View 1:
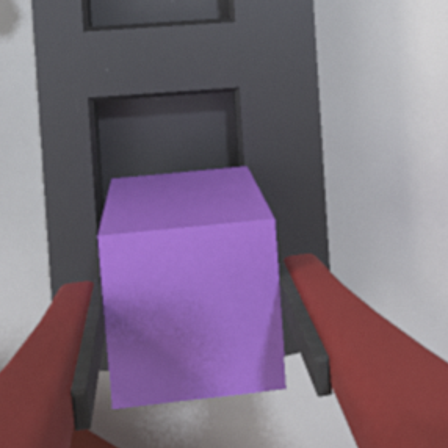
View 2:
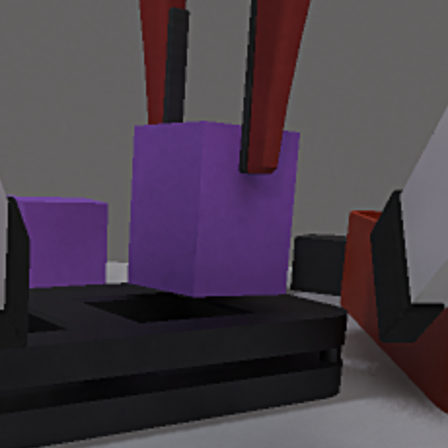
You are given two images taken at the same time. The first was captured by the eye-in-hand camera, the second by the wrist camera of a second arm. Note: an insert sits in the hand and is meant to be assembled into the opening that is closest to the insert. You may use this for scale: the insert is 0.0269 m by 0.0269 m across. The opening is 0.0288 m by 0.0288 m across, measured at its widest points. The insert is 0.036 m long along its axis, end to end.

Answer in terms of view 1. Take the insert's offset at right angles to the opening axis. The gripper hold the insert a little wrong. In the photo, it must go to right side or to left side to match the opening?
Left side
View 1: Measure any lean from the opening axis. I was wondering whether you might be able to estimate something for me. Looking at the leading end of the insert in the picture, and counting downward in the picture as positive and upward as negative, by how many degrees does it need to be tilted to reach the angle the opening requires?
+2°
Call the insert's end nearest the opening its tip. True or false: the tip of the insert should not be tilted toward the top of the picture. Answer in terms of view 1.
True
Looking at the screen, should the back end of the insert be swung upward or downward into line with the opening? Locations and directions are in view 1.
upward
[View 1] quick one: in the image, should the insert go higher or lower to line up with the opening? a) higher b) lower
a
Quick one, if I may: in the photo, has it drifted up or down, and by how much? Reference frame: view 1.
Down, 13.8 mm
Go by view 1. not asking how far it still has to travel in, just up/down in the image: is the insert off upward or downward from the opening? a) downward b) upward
a
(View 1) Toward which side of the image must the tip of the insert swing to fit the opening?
Right
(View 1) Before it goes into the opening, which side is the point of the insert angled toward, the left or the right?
It's angled toward the left.
